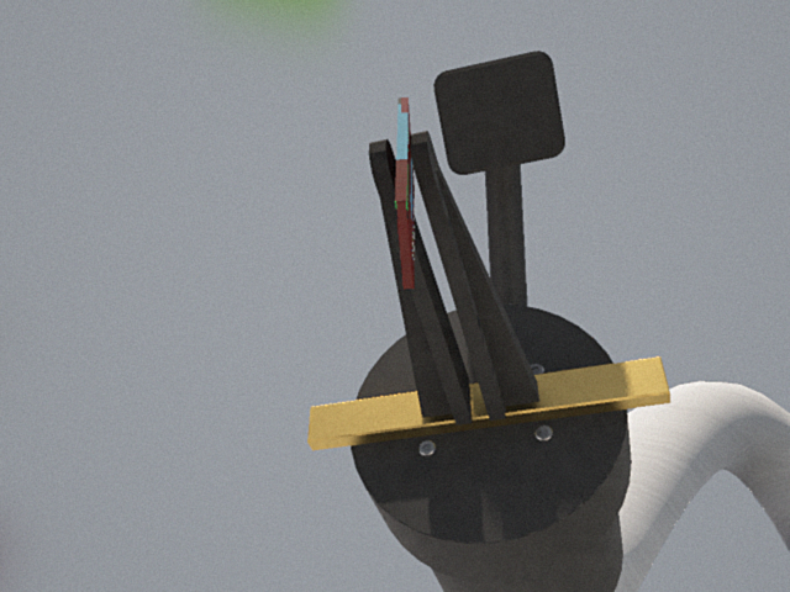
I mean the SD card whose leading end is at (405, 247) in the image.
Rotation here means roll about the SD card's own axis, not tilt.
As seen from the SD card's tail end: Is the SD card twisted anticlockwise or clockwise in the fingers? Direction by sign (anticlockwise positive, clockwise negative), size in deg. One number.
+10
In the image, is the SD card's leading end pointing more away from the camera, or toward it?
Toward
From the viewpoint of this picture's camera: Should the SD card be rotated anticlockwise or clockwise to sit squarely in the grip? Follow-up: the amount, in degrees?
10° anticlockwise
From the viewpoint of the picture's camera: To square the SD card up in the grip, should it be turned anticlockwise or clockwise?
Anticlockwise
